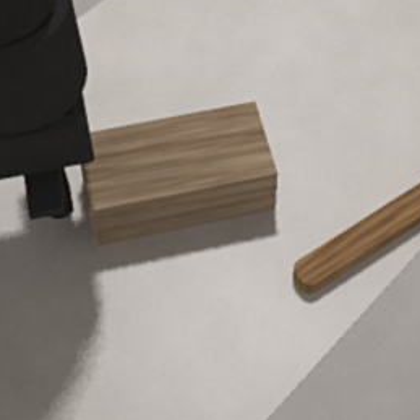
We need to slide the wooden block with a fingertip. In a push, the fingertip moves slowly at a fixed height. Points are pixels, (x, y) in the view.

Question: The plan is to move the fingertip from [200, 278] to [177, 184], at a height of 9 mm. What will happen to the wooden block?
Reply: It slides along with almost no turn.

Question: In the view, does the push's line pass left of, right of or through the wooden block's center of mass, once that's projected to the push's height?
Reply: Through it

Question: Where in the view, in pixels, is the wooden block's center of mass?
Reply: [177, 172]

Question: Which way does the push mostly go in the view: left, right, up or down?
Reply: up
